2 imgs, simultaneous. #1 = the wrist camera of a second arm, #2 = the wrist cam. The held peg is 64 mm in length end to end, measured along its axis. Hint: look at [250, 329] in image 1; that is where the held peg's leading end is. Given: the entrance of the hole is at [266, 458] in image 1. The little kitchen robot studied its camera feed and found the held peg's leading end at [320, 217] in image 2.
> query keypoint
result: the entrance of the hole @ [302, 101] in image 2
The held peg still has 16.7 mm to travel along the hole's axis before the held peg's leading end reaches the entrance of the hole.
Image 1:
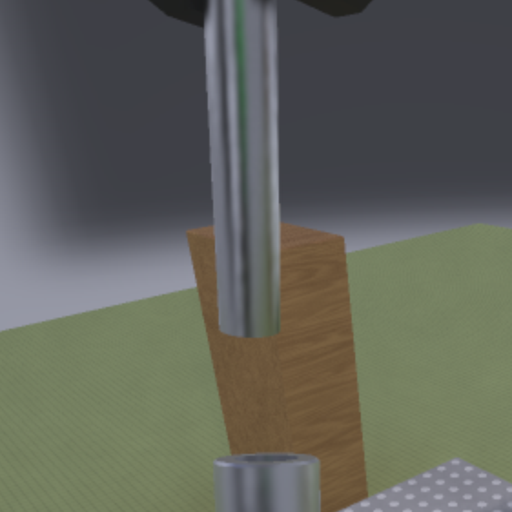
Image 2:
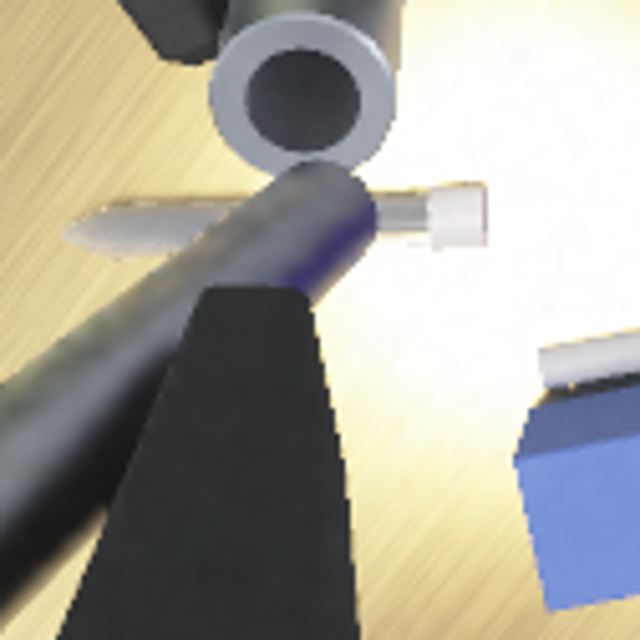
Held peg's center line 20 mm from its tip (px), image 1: [244, 160]
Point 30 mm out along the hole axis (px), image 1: [257, 219]
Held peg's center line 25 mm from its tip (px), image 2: [199, 324]
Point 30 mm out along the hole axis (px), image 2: [268, 313]
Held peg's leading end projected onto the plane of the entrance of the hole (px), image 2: [334, 108]
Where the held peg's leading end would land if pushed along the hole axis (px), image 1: [255, 456]
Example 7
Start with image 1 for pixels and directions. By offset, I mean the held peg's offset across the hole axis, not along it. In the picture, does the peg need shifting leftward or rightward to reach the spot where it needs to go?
It needs shifting rightward.
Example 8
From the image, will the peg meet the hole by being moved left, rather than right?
No
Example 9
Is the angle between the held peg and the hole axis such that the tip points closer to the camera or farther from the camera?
Farther
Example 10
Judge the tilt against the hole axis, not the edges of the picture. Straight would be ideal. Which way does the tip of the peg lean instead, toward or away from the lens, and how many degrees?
Away from the lens, 18°
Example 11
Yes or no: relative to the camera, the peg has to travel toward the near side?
Yes
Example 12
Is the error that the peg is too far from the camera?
Yes
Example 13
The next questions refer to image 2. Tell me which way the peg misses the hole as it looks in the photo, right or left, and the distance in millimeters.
Right, 2.3 millimeters
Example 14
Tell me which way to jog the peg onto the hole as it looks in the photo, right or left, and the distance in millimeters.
Left, 2.3 millimeters
